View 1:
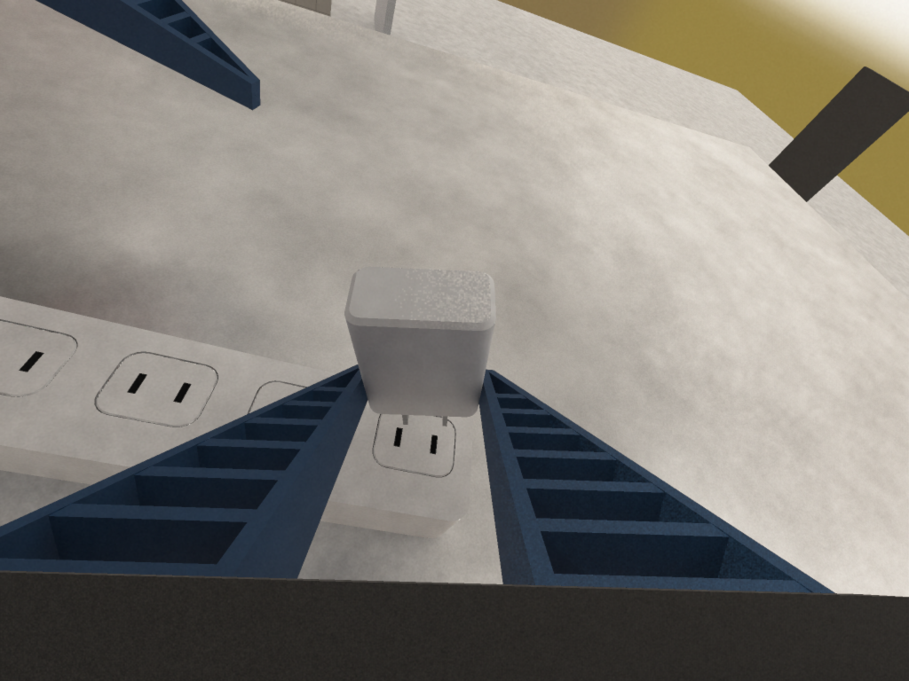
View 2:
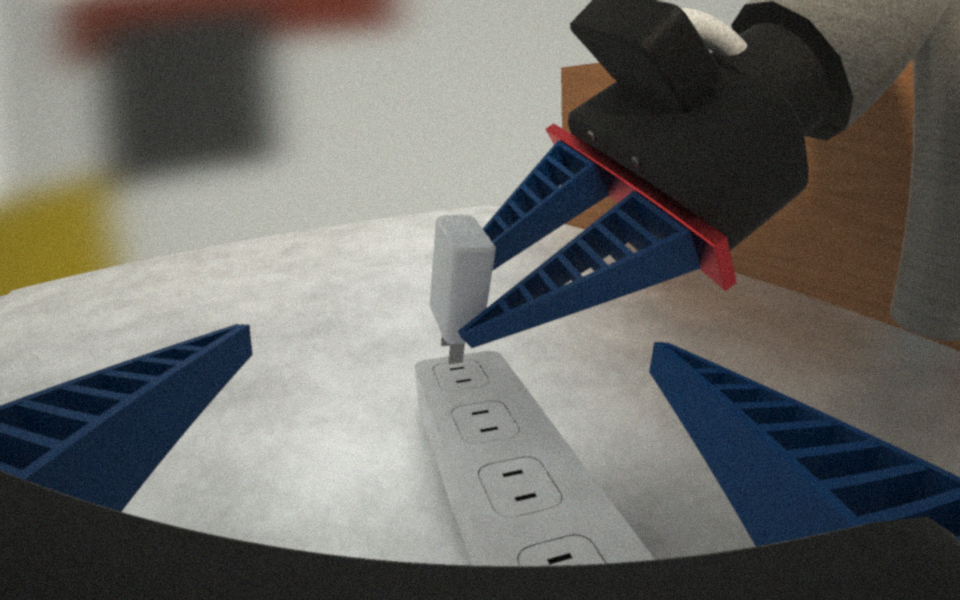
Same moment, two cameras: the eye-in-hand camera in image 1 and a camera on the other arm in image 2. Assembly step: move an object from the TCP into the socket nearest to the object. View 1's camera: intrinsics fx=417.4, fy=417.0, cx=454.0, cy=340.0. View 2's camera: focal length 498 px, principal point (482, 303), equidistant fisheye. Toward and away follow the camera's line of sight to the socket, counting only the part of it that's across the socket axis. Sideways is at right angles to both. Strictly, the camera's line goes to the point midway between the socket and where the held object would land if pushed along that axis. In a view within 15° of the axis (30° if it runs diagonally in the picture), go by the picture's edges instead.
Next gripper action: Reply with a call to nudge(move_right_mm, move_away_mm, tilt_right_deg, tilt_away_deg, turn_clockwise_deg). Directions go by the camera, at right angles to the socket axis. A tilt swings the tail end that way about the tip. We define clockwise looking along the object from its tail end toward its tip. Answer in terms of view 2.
nudge(3.5, 0.7, -7, 14, 4)
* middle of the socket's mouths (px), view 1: (416, 440)
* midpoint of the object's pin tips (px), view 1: (425, 417)
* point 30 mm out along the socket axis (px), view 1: (441, 398)
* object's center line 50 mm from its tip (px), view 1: (423, 326)
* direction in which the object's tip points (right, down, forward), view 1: [-0.04, 0.57, 0.82]
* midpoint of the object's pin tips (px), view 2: (451, 354)
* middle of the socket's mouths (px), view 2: (460, 374)
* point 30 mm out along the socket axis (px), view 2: (457, 313)
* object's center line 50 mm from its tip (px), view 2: (461, 256)
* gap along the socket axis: 11 mm
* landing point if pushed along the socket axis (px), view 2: (452, 375)
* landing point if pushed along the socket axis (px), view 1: (417, 431)
